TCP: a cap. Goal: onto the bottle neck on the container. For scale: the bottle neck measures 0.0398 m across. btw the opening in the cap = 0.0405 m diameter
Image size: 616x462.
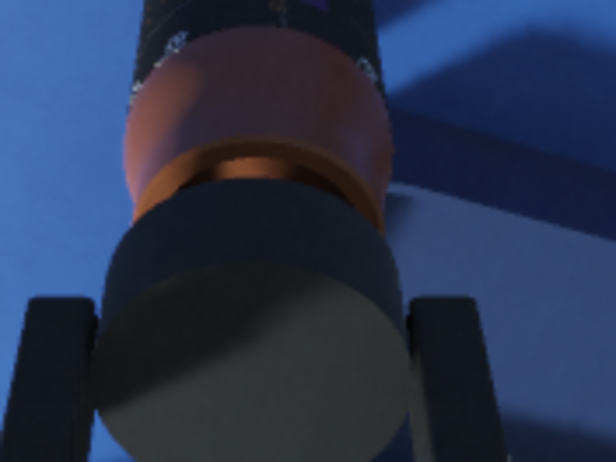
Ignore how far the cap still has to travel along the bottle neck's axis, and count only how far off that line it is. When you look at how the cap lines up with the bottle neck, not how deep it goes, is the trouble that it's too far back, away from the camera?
Yes
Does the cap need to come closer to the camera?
Yes.
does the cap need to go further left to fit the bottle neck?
no
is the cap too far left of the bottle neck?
yes
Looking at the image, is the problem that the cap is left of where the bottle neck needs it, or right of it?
It's left of it.
